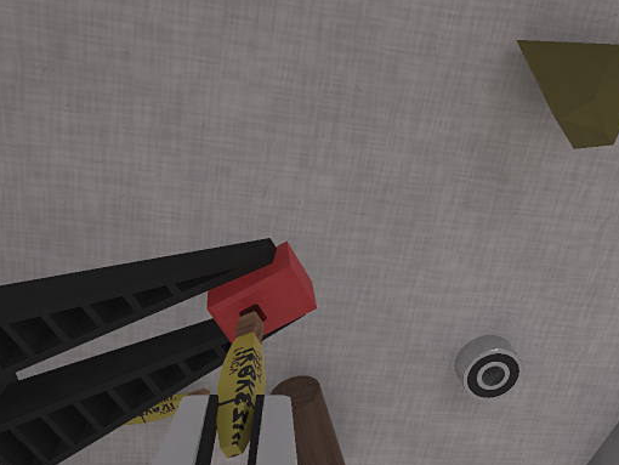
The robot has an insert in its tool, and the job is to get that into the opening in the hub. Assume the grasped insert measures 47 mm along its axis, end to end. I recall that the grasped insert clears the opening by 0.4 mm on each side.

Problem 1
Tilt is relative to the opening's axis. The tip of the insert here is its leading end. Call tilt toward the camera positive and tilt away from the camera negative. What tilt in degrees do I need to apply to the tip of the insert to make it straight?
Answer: -4°
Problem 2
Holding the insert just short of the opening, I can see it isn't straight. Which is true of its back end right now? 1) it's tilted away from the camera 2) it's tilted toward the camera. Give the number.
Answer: 1
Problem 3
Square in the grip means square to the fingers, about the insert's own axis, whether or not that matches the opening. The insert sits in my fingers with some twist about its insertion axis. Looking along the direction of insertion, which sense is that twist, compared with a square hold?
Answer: Counterclockwise
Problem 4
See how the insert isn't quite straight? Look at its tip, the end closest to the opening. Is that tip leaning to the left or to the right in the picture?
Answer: Right
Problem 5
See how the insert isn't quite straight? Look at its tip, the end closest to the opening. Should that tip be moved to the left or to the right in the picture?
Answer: Left
